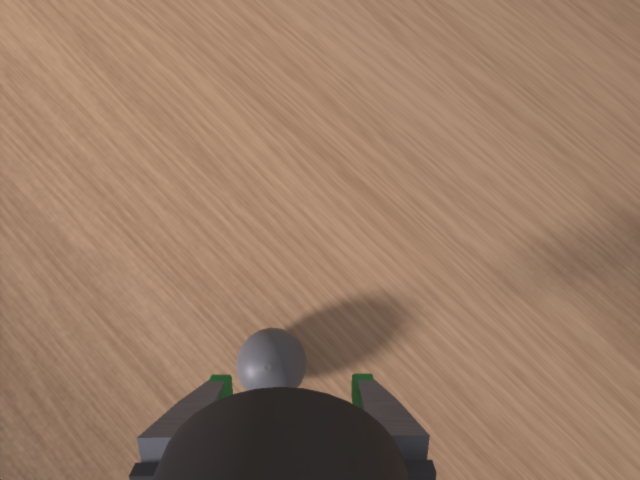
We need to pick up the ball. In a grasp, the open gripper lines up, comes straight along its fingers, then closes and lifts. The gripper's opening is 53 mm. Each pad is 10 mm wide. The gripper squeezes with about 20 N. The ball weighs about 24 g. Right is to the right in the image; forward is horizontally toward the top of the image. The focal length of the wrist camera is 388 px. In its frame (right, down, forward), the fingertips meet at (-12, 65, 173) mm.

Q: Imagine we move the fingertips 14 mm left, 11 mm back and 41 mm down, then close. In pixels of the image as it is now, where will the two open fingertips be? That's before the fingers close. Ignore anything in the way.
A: (221, 395) and (318, 395)

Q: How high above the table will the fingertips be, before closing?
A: 43 mm

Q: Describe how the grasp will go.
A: The fingers miss it, and close on air.

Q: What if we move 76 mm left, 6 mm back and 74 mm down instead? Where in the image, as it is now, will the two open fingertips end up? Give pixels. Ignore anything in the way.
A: (134, 376) and (220, 376)

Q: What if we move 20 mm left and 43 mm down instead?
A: (212, 373) and (308, 373)

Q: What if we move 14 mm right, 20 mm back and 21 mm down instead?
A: (268, 422) and (376, 421)

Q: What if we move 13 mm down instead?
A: (238, 380) and (348, 379)
